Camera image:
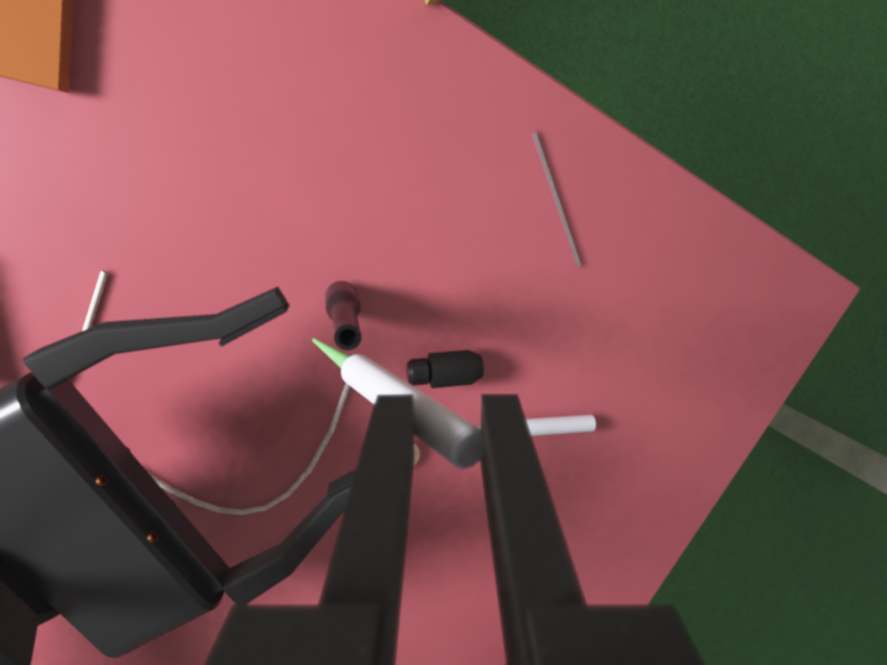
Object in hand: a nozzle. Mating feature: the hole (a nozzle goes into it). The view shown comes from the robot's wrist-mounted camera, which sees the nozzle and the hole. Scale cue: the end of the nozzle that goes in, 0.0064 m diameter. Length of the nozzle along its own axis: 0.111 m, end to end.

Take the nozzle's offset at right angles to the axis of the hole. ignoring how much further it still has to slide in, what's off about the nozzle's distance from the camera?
it's too close
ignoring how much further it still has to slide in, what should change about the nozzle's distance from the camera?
make it farther
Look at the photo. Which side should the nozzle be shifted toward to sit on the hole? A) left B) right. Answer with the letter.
B
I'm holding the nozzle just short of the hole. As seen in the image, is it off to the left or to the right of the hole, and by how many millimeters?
To the left, 14.3 mm
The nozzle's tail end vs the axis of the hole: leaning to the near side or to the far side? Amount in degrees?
0.7° to the near side
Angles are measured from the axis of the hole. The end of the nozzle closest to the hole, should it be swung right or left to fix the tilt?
It should be swung right.
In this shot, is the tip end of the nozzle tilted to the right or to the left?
It's tilted to the left.
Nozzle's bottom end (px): (313, 339)
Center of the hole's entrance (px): (347, 337)
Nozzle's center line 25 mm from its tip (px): (337, 356)
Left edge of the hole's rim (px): (338, 338)
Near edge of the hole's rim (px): (347, 328)
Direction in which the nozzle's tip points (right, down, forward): [-0.55, -0.24, 0.80]
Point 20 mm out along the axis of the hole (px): (350, 352)
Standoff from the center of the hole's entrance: 10.1 mm
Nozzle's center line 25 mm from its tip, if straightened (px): (313, 360)
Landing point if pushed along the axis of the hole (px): (314, 332)
